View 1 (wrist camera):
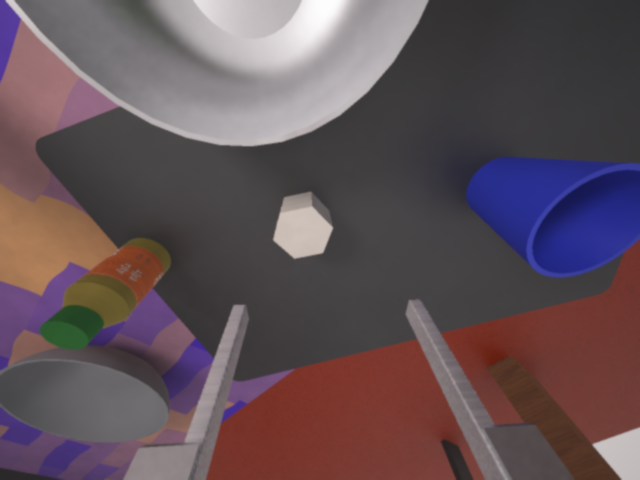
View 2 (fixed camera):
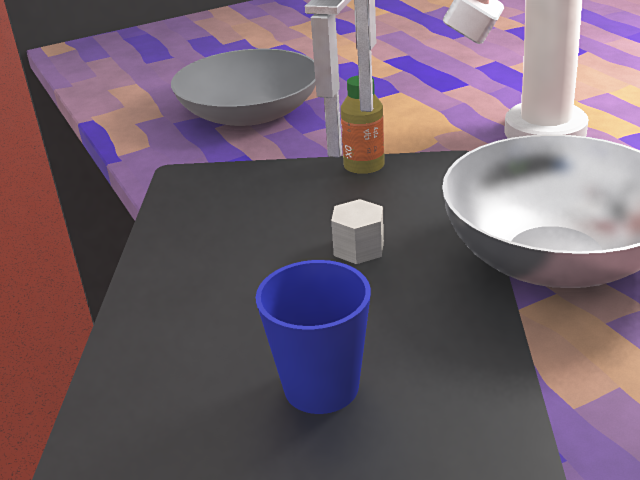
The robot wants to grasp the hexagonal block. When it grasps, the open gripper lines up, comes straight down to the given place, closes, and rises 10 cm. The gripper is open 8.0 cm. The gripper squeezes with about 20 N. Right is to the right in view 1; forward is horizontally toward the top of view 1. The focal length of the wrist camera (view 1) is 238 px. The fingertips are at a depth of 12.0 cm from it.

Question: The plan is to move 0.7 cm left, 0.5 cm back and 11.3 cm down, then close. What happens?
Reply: It's held firmly, and lifts cleanly.

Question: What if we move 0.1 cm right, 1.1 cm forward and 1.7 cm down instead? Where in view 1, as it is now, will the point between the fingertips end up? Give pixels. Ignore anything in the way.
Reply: (328, 270)

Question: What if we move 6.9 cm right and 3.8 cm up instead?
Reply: (517, 373)
